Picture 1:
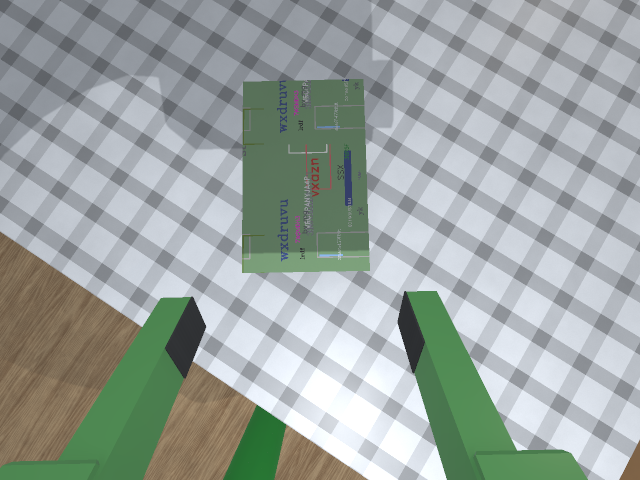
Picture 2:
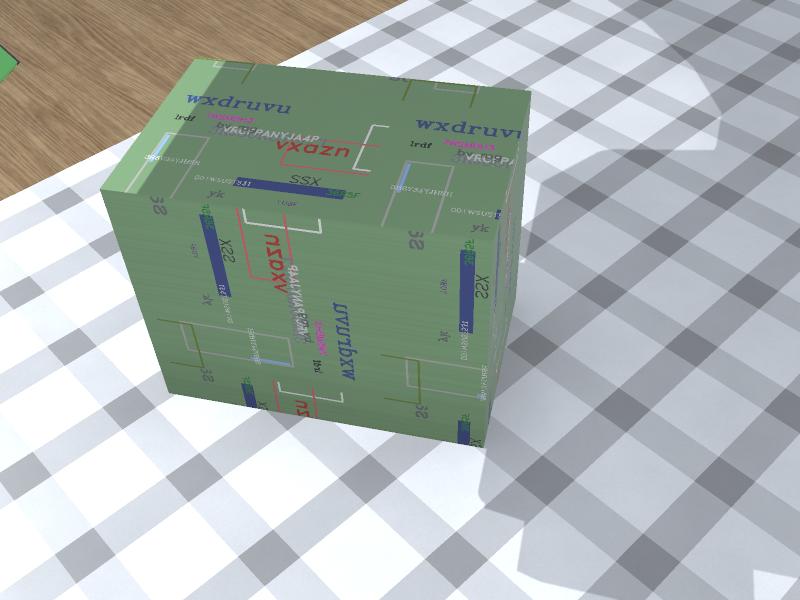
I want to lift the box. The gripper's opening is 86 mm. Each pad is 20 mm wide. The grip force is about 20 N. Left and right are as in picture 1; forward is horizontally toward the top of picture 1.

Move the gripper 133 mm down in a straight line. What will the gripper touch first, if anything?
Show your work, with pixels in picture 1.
Path of the gripper's tip: (300, 309) to (312, 283)
Height above the table: 134 mm to 1 mm
After 129 mm, a finger hits the table at (265, 292).
Answer: The table
